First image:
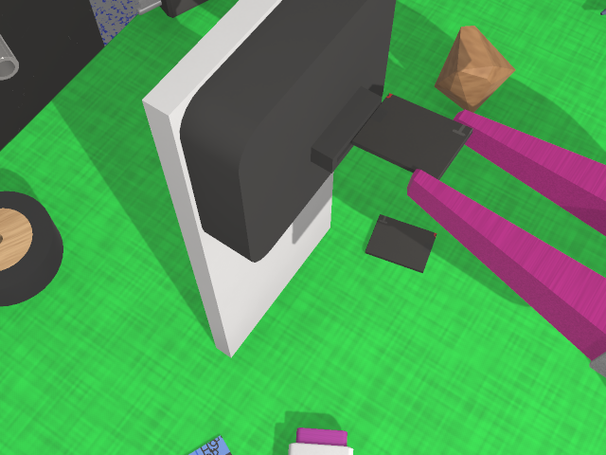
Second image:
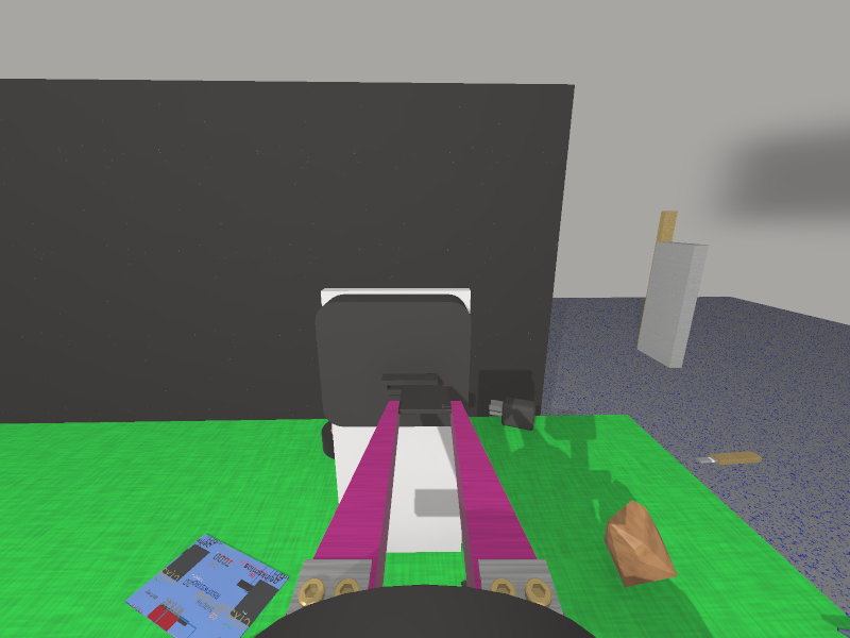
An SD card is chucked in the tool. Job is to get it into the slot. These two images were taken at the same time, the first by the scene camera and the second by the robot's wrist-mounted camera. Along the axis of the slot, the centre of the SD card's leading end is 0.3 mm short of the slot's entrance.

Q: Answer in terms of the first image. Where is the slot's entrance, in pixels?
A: x=357, y=135

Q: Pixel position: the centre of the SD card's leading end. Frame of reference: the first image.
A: x=370, y=118

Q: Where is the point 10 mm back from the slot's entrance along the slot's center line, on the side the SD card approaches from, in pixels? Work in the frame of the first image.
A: x=382, y=149

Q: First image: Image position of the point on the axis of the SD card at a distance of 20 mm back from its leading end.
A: x=422, y=141

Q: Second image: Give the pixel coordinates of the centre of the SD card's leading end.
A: x=424, y=386

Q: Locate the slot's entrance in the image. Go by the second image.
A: x=409, y=387

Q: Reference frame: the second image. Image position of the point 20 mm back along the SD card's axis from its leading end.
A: x=424, y=401

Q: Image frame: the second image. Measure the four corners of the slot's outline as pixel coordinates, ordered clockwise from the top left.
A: x=386, y=385, x=432, y=385, x=432, y=389, x=387, y=389

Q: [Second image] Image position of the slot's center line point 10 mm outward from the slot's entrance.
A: x=409, y=396

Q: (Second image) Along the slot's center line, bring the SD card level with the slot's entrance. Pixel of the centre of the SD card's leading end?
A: x=424, y=386

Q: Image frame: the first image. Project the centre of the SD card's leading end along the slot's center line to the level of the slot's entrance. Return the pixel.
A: x=370, y=117

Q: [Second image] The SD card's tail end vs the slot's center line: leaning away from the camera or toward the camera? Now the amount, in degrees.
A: 7 degrees toward

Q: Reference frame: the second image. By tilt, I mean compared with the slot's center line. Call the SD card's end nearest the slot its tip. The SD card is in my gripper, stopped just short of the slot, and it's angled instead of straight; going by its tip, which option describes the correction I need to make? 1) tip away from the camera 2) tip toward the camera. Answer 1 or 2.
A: 2

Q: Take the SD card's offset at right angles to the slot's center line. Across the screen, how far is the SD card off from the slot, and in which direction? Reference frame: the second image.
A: 7.9 mm to the right

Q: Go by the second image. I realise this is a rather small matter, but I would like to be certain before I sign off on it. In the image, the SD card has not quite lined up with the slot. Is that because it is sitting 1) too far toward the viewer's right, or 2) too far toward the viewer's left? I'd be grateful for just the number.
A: 1

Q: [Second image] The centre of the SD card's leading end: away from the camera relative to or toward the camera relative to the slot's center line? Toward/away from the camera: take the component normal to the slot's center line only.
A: toward

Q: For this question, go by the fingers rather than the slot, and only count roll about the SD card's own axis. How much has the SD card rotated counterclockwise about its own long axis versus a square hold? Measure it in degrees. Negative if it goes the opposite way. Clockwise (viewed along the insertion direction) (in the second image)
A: 0

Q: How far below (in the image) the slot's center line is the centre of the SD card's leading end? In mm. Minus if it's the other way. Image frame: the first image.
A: -7.1

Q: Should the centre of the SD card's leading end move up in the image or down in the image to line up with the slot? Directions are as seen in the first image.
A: down

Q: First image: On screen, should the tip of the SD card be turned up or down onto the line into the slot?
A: up

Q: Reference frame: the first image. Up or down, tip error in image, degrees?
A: Down 4°
